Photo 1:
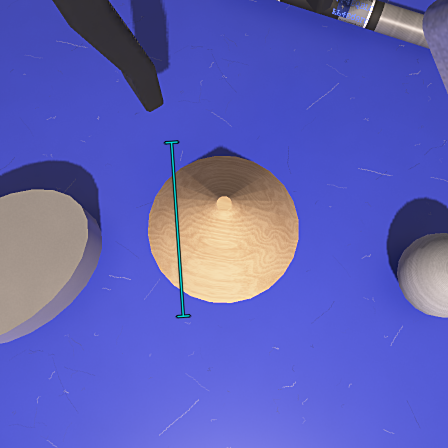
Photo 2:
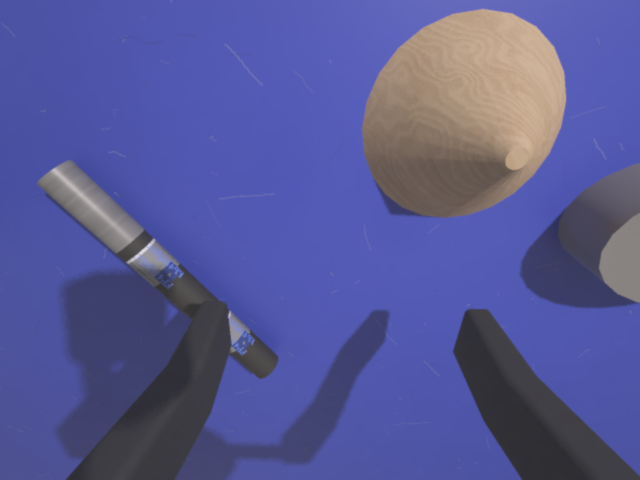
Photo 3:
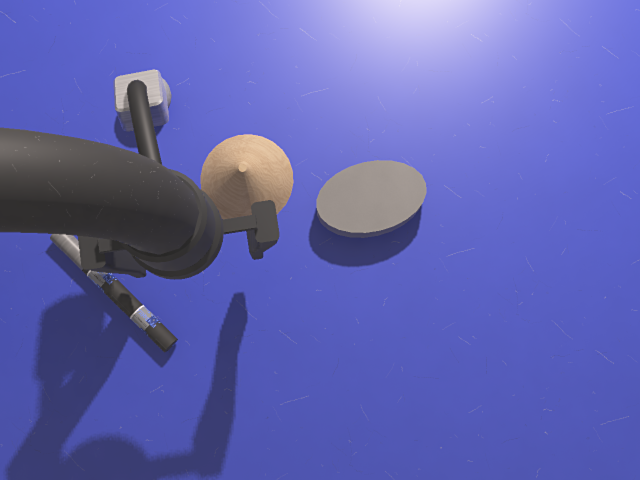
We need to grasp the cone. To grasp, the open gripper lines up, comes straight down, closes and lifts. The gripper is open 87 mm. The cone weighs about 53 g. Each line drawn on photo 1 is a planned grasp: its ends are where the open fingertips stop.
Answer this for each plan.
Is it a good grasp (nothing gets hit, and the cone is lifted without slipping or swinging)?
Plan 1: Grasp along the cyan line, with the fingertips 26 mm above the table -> No.
